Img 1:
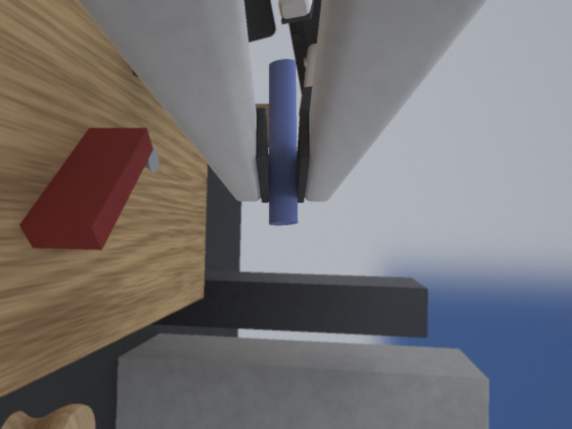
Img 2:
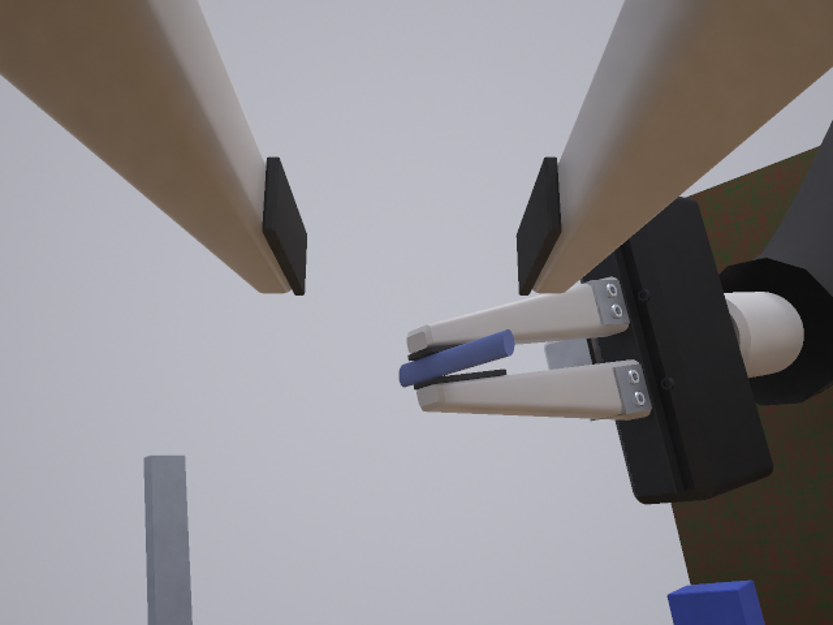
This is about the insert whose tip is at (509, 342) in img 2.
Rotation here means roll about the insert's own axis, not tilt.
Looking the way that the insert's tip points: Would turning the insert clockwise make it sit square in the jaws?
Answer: Yes
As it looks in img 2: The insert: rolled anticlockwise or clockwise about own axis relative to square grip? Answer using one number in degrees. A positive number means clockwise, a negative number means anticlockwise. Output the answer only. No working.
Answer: +17
